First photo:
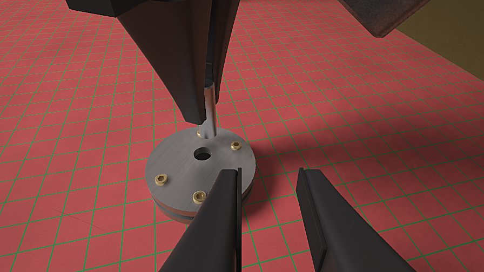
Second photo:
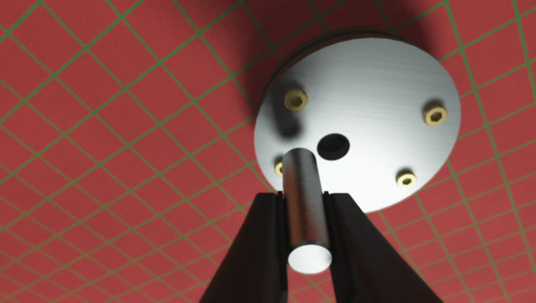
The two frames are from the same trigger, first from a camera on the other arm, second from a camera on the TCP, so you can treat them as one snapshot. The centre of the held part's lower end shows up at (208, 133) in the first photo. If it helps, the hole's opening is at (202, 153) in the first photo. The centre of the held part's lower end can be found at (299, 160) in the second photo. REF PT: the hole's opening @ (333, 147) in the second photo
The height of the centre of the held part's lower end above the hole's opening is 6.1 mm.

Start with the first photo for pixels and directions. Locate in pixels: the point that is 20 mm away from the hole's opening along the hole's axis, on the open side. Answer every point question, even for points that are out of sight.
(199, 129)
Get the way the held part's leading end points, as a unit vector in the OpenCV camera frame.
[-0.03, 0.72, 0.69]
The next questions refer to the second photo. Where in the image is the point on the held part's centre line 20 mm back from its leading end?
(304, 206)
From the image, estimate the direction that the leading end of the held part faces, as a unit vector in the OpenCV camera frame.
[0.02, -0.55, 0.83]
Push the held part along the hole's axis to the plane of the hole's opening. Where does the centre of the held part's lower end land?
(297, 149)
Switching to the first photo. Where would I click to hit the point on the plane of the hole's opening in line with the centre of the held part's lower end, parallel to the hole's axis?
(209, 140)
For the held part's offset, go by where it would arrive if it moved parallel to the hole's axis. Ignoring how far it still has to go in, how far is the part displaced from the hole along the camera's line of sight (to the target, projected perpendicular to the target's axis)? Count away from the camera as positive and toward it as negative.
+10 mm
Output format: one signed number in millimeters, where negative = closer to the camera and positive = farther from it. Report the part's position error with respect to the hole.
10
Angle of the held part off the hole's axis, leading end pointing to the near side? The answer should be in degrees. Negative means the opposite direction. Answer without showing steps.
+1
